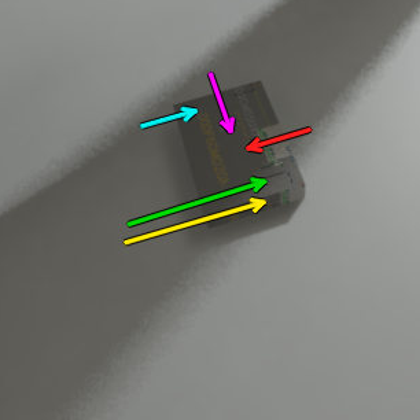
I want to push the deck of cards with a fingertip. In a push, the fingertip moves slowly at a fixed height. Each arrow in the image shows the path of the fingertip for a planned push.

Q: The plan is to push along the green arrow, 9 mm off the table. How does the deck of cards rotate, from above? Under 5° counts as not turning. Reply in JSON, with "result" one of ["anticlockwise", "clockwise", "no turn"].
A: {"result": "anticlockwise"}
